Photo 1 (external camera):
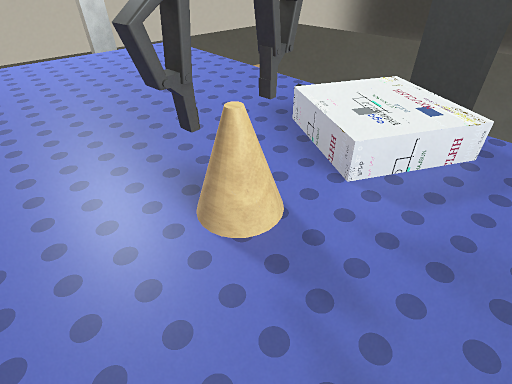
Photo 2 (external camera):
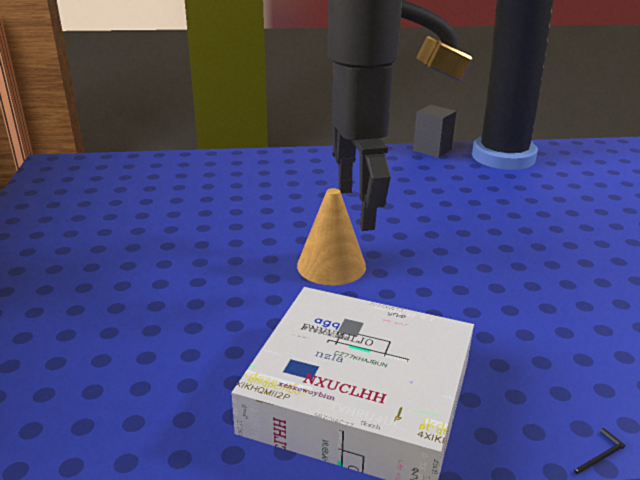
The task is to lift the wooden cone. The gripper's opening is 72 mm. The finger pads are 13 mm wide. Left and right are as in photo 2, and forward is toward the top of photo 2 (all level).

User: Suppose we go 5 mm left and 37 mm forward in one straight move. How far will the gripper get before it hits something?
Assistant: All the way
